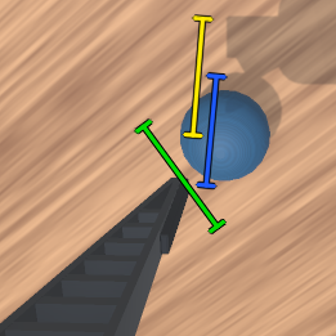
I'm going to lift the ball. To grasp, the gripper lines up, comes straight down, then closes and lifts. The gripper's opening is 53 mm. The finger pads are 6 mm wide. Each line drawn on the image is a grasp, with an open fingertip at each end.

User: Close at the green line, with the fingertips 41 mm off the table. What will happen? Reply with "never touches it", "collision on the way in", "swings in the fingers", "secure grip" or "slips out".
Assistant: never touches it
